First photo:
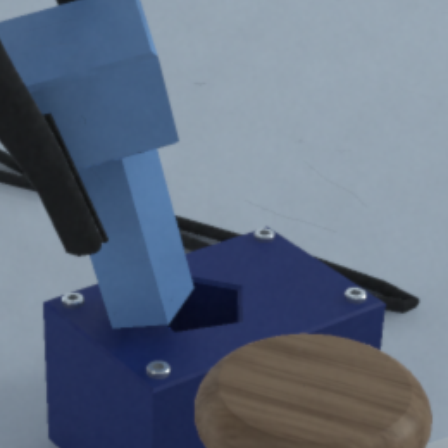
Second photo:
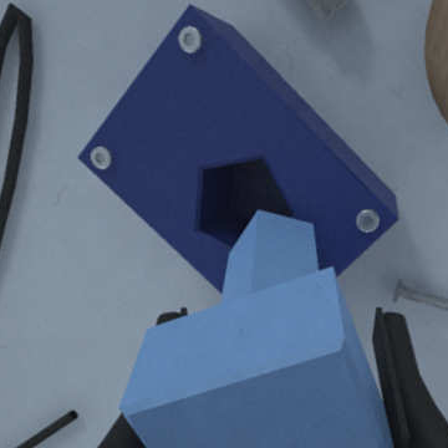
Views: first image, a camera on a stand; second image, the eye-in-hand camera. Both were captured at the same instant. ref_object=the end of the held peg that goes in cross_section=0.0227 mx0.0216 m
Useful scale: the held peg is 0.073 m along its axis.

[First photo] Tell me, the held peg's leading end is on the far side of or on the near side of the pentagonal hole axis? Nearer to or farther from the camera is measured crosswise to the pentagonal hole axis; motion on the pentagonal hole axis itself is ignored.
Near side
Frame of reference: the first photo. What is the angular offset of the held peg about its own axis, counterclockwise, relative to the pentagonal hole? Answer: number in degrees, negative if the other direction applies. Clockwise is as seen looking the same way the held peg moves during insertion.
-27
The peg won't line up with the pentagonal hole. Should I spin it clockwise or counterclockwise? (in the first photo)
Spin it 27° counterclockwise.
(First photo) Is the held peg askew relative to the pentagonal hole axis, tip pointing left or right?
Right
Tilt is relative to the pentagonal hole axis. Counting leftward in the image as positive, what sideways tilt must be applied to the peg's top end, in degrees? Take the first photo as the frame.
-13°
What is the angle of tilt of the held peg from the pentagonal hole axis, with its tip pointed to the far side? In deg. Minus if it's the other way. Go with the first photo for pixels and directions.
7
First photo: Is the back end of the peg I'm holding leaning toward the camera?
Yes.
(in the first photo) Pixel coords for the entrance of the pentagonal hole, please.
[194, 302]
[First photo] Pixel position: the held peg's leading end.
[146, 300]
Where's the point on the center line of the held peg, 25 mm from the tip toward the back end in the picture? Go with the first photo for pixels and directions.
[122, 218]
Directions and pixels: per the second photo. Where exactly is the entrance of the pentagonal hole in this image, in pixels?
[240, 207]
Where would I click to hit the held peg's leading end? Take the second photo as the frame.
[275, 251]
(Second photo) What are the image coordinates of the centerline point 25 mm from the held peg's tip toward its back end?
[274, 300]
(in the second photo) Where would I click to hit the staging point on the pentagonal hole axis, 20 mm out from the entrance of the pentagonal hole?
[220, 222]
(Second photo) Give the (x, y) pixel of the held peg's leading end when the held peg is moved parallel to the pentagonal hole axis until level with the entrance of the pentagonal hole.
[279, 246]
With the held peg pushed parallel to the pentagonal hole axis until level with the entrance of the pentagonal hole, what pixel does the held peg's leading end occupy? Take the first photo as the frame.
[146, 318]
